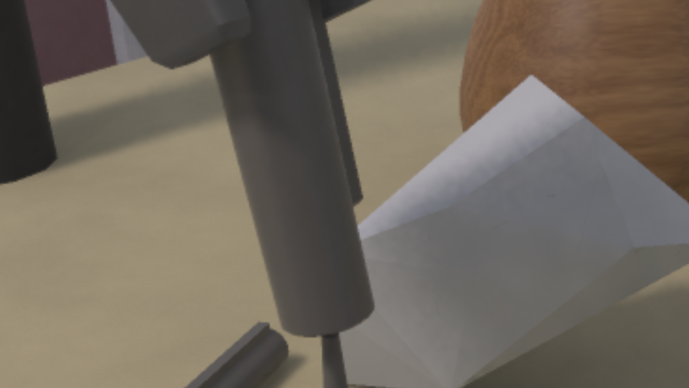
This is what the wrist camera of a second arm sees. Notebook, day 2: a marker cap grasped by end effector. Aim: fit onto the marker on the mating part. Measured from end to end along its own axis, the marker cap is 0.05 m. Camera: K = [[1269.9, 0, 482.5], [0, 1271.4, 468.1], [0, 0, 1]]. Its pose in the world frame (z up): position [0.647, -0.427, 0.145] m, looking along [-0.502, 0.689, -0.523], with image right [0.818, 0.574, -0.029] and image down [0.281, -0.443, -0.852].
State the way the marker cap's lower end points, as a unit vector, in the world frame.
[0.11, 0.07, -0.99]
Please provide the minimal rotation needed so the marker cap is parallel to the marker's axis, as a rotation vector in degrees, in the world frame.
[-4, 6, 0]
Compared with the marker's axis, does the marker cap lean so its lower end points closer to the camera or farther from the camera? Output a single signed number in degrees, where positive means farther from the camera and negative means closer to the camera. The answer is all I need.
-1
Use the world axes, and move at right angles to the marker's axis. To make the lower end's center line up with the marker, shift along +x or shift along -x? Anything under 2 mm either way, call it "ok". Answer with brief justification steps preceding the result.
Move right ≈ 0.0 mm, along [0.73, 0.69, 0.00]
Move farther from the camera ≈ 0.3 mm, along [-0.69, 0.73, 0.00]
x: 0.0 × 0.73 + 0.3 × -0.69 = -0.2 mm
Final answer: ok
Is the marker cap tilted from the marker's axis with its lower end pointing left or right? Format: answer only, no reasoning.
Right
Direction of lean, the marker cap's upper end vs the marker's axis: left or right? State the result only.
Left
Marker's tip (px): (330, 334)
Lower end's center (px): (328, 316)
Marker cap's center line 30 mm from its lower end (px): (258, 25)
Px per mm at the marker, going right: 9.4
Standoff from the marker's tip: 2.2 mm
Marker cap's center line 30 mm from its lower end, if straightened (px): (298, 22)
